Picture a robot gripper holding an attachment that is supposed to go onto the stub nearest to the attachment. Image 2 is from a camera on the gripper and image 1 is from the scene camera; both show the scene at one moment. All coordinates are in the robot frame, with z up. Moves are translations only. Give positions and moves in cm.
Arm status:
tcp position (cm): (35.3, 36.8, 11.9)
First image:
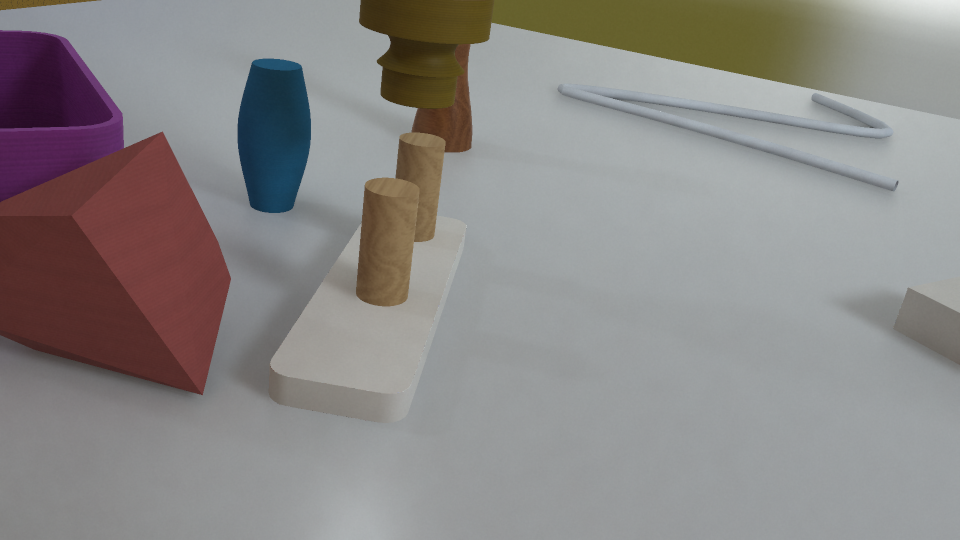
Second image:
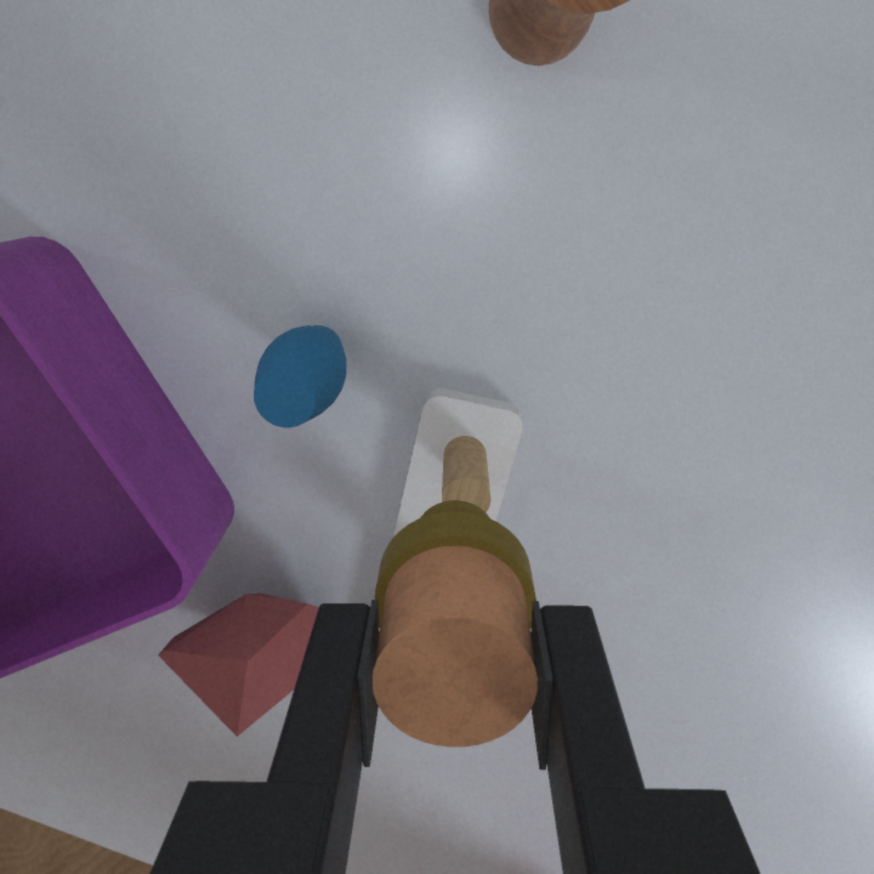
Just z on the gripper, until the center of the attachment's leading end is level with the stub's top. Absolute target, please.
(35.3, 36.8, 10.5)
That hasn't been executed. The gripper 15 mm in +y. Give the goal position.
(35.3, 38.3, 11.9)
